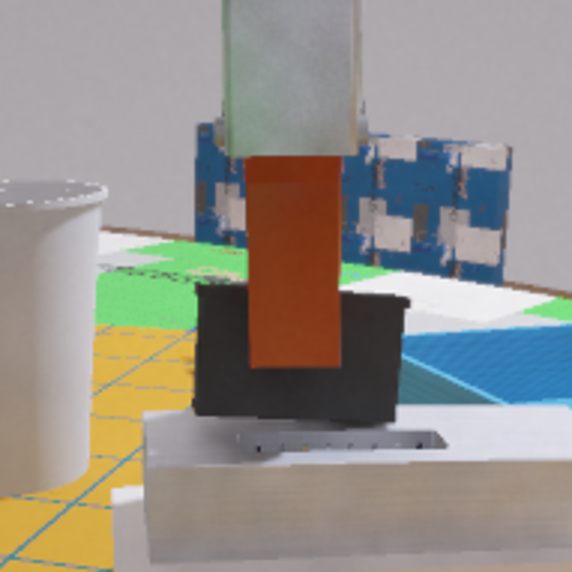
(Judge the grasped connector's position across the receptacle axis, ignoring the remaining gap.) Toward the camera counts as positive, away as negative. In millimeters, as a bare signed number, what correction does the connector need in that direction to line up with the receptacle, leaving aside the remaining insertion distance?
7.7
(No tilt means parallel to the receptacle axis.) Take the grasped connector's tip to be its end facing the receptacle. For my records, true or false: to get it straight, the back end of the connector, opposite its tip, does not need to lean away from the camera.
True
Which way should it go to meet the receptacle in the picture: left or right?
Right
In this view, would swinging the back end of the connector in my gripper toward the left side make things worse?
No
